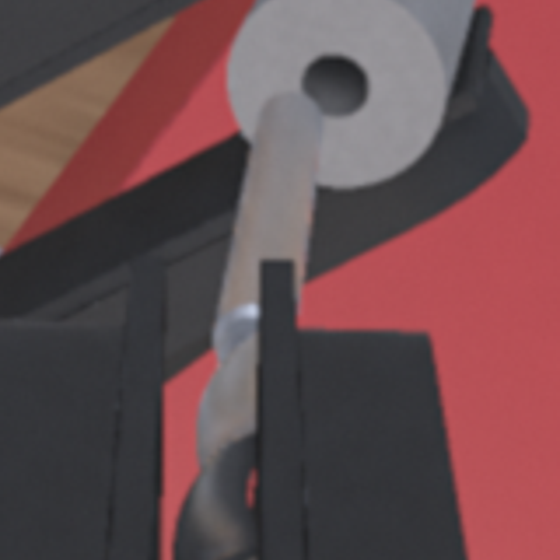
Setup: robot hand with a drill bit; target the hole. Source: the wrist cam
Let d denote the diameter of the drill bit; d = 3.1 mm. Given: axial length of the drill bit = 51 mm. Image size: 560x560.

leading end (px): x=291, y=120
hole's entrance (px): x=335, y=85
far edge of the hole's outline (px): x=322, y=115
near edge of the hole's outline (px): x=347, y=56
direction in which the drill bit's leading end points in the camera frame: [0.12, -0.33, 0.94]
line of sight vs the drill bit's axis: 22°
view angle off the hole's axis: 23°
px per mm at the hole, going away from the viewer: 19.2
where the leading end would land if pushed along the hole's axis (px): x=306, y=84
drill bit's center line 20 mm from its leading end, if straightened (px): x=204, y=316

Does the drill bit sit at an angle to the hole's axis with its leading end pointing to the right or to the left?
left

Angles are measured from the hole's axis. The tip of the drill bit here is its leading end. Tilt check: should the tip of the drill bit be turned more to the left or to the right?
right

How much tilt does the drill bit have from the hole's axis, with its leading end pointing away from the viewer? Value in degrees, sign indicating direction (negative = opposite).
3

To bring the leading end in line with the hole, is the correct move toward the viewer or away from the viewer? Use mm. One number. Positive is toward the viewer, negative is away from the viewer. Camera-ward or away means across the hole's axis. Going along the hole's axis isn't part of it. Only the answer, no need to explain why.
1

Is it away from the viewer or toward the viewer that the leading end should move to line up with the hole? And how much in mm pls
1 mm toward

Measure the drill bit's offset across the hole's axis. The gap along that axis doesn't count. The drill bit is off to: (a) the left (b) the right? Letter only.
a

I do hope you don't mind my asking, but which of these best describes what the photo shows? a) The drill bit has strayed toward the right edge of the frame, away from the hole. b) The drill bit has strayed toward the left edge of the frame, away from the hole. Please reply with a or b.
b
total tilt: 6°
